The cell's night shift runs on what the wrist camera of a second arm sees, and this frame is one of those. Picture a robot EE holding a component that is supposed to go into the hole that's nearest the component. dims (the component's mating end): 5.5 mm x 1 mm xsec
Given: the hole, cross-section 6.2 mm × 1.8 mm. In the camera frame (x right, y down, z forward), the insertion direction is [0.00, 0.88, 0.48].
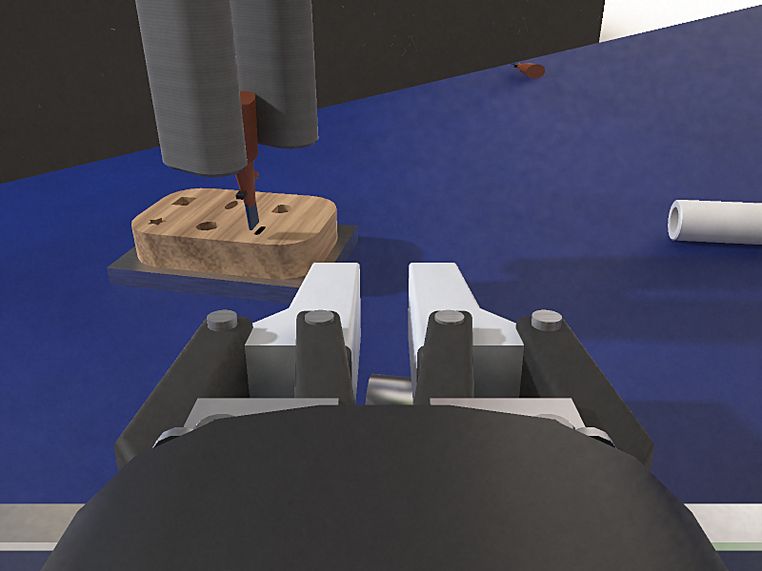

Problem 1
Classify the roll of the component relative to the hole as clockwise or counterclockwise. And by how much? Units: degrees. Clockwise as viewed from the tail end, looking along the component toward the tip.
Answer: 3 degrees clockwise
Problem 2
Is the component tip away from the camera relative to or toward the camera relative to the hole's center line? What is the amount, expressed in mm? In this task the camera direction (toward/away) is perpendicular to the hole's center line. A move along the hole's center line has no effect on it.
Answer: 3.5 mm toward
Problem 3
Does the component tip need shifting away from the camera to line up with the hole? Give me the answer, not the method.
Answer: yes
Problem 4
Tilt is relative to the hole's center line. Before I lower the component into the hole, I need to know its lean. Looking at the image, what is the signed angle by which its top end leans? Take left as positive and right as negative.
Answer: 3°
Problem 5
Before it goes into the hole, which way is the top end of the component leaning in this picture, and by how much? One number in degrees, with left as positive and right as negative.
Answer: 3°
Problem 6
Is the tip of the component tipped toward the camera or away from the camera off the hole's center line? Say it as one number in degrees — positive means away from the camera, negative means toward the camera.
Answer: 6
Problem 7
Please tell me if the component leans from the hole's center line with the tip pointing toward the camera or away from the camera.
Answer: away
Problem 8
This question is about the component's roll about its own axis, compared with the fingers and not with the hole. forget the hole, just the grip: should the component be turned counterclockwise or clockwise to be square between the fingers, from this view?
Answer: clockwise
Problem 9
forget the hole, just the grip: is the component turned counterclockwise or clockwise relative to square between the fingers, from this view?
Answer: counterclockwise
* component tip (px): (254, 225)
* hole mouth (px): (260, 230)
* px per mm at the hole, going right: 3.5
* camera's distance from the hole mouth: 18.9 cm
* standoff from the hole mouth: 3.0 mm
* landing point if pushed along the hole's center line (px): (255, 235)
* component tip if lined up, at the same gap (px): (259, 220)
